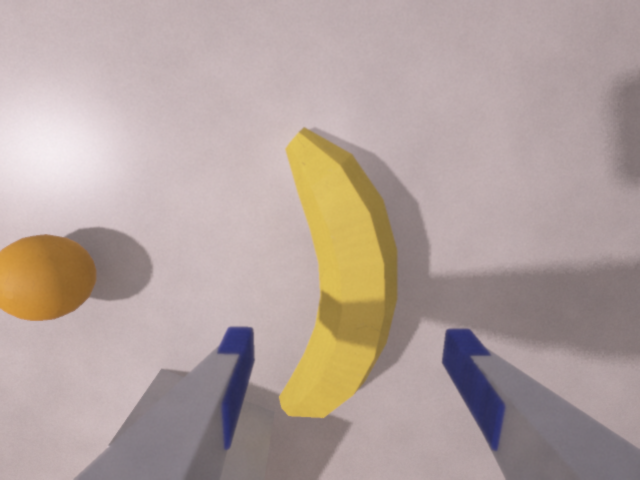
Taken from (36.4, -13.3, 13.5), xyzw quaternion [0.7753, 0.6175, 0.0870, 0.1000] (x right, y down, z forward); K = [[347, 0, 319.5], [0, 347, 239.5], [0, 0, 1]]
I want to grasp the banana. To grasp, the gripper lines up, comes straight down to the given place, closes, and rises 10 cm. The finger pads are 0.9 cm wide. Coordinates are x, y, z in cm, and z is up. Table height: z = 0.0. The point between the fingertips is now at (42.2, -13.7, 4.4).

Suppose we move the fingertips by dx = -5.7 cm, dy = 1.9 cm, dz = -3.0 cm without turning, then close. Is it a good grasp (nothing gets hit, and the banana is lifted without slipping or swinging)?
No.
